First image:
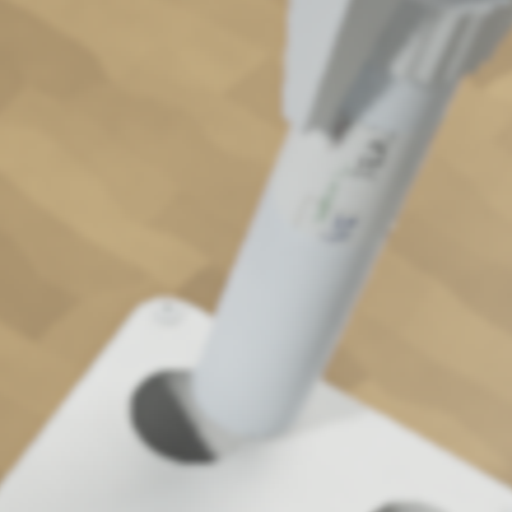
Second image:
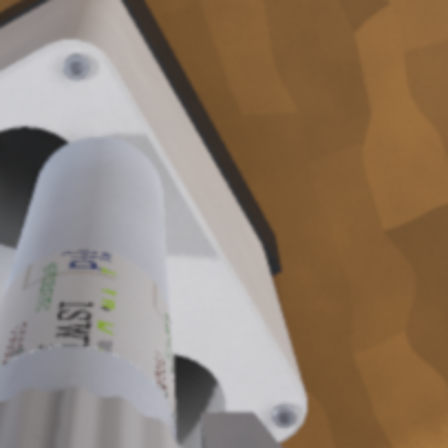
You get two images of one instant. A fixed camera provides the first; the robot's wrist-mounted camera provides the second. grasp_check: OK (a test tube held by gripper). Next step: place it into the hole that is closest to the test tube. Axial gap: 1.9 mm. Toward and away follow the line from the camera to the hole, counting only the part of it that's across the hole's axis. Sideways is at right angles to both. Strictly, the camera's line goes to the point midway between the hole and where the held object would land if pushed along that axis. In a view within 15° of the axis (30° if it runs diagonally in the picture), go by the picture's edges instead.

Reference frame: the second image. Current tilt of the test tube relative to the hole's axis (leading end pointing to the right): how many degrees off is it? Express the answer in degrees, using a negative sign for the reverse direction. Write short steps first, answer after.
Leading end at [99, 196]
50 mm back along its center line: [85, 312]
If it were straight, that would be at [85, 312]
The difference has a component of 0.1 px to the left
At about 7.56 px/mm, that's 0.1 / 7.56 = 0.0 mm
Its tail end leans asin(0.0 / 50) = 0° that way
=> 0

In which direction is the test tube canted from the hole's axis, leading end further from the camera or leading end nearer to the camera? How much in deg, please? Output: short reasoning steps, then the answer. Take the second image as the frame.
If it were straight, the test tube would be seen about 18° from end-on
It's seen about 18° from end-on
Its tail end leans 18 - 18 = 0°
=> 0 degrees
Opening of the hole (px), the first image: [186, 416]
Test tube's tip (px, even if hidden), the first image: [248, 391]
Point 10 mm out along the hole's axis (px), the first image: [200, 383]
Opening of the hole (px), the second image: [26, 189]
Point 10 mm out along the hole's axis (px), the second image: [20, 207]
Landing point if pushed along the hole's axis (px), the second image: [100, 192]
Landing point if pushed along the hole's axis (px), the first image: [245, 397]

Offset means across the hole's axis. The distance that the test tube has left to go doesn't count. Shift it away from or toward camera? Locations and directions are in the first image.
Toward

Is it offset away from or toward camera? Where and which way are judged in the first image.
Away
